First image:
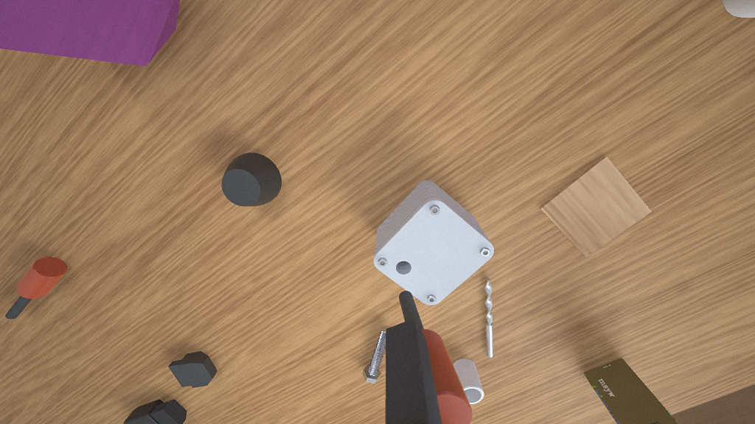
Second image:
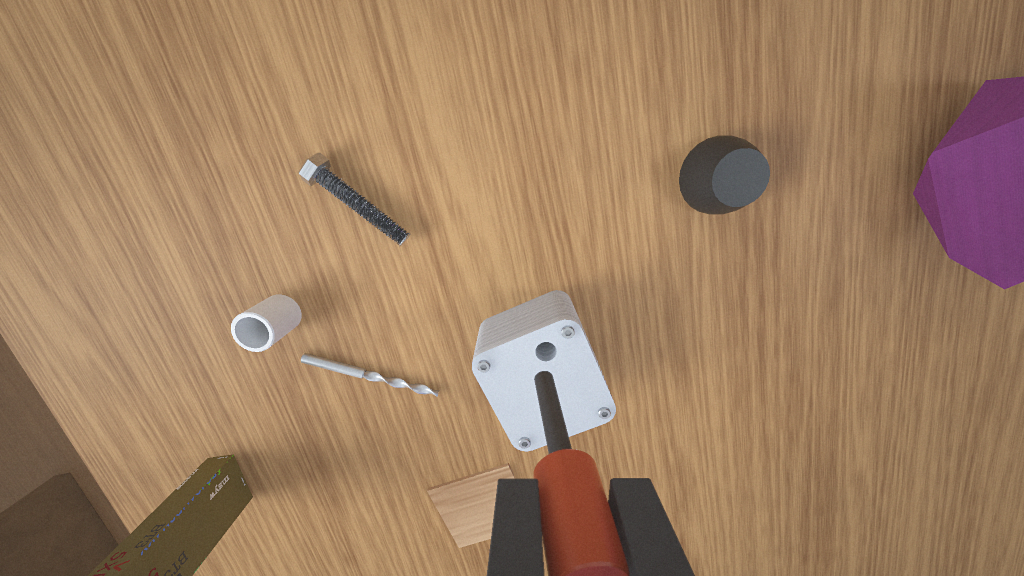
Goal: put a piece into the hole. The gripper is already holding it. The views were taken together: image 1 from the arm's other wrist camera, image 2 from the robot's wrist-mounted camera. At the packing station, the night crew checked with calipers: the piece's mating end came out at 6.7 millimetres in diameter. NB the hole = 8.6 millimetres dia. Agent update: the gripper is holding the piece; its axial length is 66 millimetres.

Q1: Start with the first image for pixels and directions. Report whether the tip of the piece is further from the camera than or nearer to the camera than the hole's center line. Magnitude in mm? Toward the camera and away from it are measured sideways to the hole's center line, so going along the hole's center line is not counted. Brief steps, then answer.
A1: The first image: tip at (405, 296), hole at (403, 267)
The second image: tip at (543, 377), hole at (546, 351)
Let g be the gap along the axis, d the offset away from the first image's camera, and s the offset to the right in the first image
s ≈ 0.0 mm
In the first image it looks 13.8 mm out along the axis: 0.54 g + 0.84 d = 13.8
In the second image it looks 8.8 mm out along the axis: 0.46 g - 0.44 d + 0.77 s = 8.8
Solving: g = 21.6 mm, d = 2.6 mm
=> 2.6 mm further
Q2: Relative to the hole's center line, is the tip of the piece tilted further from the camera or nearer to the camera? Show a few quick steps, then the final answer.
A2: If it were straight, the piece would be seen about 38° from end-on
It's seen about 30° from end-on
Its rear end leans 38 - 30 = 8° nearer to the camera, so its tip points further from the camera
=> Further
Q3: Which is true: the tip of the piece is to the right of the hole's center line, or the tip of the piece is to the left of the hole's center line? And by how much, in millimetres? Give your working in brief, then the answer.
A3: Tip at (405, 296), hole at (403, 267)
Gap along the axis ≈ 21.6 mm
Pushed straight in, it lands at (403, 271)
Its miss has a component of 0.0 px to the right
Scale that way ≈ 1.82 px/mm
Offset = 0.0 / 1.82 = 0.0 mm
=> 0.0 mm
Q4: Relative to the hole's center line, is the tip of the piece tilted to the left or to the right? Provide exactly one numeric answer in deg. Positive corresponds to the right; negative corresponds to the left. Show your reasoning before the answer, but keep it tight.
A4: Tip at (405, 296)
50 mm back along its center line: (428, 373)
If it were straight, that would be at (411, 391)
The difference has a component of 18.0 px to the right
At about 3.06 px/mm, that's 18.0 / 3.06 = 5.9 mm
Its rear end leans asin(5.9 / 50) = 7° that way, so its tip points to the left
=> -7
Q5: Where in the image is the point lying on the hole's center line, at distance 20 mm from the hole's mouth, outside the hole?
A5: (405, 290)
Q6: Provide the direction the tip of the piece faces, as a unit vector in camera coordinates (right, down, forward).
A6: [-0.06, -0.22, 0.97]
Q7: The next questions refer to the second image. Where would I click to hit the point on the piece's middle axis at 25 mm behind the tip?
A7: (556, 432)
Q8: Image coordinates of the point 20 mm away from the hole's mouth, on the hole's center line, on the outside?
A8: (549, 377)
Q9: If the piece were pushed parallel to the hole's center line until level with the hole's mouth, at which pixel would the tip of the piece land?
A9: (540, 349)
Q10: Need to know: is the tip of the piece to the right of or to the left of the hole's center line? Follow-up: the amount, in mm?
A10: 2.2 mm left
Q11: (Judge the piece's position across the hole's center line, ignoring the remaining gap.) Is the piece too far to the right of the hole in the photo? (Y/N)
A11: N
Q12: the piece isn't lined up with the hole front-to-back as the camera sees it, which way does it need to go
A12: back, away from the camera
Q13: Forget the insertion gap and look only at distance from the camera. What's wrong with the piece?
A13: Too close to the camera.
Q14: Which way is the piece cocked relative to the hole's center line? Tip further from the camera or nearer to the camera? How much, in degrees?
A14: 10 degrees nearer
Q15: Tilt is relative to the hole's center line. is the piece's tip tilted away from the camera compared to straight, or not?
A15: no
